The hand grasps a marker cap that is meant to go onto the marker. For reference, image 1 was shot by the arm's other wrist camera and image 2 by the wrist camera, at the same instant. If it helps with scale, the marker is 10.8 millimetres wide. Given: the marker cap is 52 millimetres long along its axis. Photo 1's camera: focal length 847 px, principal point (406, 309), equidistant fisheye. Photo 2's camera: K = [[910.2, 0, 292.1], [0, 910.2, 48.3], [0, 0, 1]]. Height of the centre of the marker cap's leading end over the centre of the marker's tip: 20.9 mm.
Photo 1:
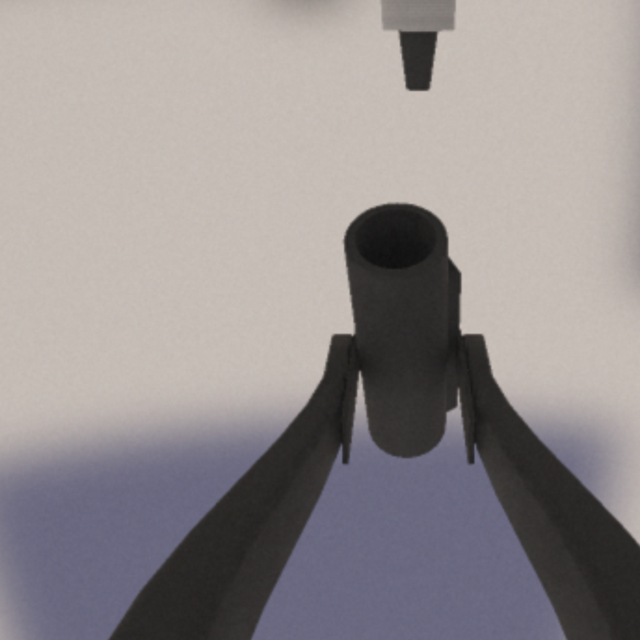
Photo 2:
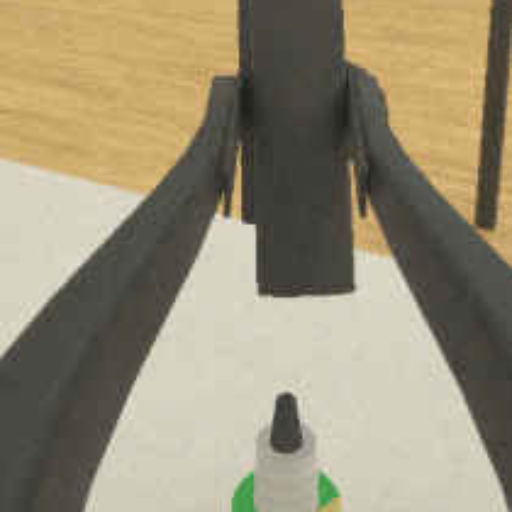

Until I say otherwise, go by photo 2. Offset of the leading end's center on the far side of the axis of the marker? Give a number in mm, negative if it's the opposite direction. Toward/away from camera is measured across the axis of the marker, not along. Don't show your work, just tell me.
-1.6

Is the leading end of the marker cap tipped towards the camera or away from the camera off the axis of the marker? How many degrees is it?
towards, 31°

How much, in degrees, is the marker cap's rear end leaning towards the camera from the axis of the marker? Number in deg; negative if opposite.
-31
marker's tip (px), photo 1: (418, 89)
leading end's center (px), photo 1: (395, 238)
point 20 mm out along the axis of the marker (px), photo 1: (417, 229)
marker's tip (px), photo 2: (286, 399)
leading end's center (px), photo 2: (306, 293)
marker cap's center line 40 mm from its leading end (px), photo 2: (297, 33)
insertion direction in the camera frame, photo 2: [0.00, 0.94, 0.33]
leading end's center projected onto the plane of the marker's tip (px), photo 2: (305, 406)
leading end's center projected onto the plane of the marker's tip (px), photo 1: (395, 90)
